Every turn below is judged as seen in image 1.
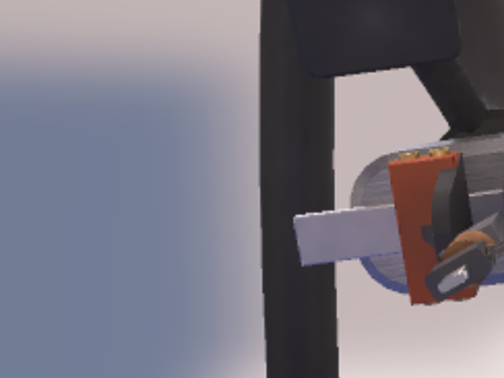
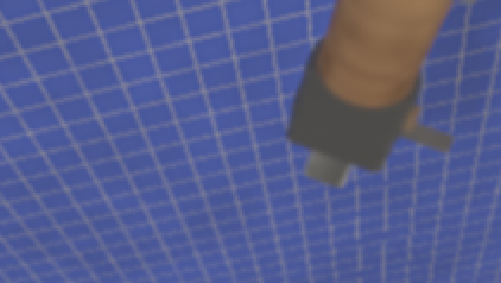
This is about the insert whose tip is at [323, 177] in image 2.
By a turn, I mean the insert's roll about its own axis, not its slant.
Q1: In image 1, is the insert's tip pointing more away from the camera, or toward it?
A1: Toward
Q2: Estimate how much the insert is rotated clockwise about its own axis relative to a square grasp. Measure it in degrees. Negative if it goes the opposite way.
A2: -22
